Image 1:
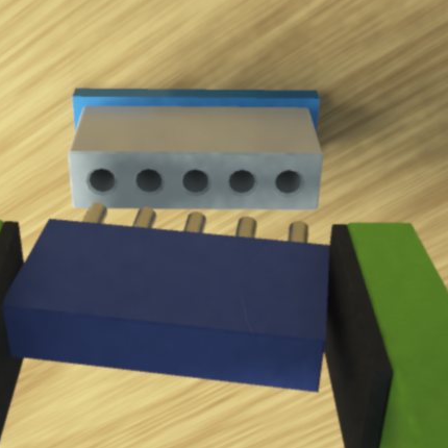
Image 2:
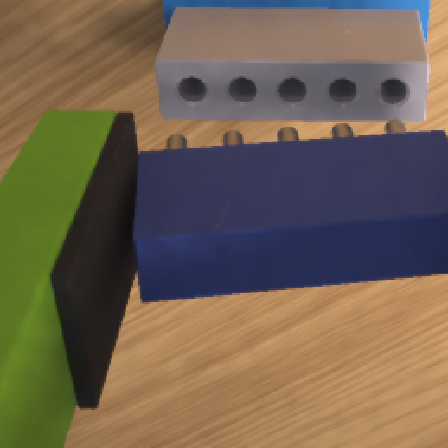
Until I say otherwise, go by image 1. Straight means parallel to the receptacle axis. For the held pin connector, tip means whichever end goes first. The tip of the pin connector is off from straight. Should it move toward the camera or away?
away
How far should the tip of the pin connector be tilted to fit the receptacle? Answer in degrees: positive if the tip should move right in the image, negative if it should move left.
-9°
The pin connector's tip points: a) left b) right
b
